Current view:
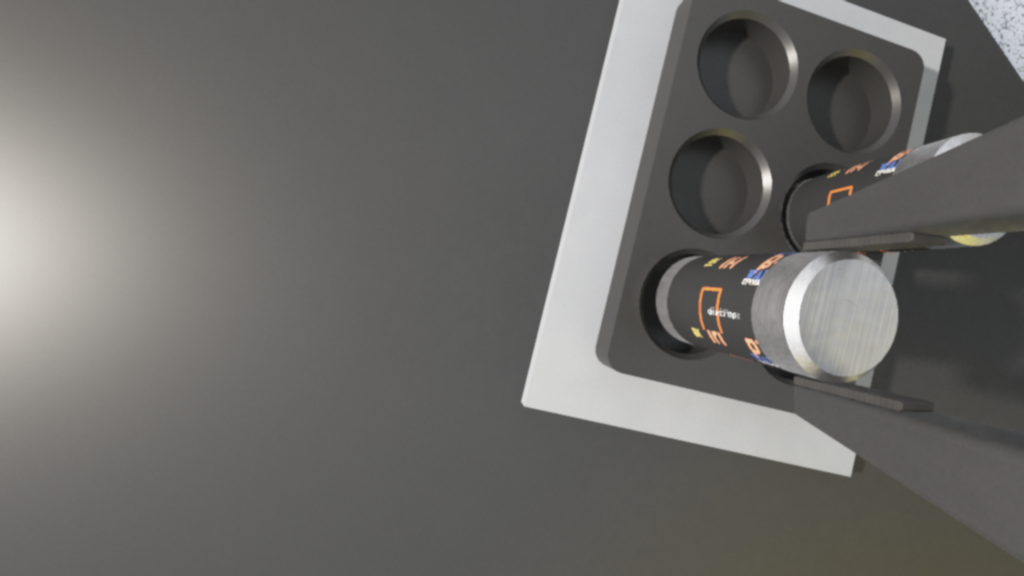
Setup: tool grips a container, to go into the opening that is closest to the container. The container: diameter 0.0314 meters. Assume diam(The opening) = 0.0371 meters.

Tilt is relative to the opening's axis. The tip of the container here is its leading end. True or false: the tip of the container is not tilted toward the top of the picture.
False
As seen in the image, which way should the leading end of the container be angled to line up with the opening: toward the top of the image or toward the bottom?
bottom
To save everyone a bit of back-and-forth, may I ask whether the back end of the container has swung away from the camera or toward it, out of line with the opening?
Away
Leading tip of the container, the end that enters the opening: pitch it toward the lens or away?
Away
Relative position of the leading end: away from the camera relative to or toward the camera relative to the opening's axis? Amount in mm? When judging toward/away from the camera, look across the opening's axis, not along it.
0 mm
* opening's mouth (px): (692, 304)
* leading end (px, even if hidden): (693, 299)
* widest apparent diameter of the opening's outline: 101 px
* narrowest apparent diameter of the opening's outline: 94 px
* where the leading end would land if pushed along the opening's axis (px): (691, 299)
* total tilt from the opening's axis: 4 degrees
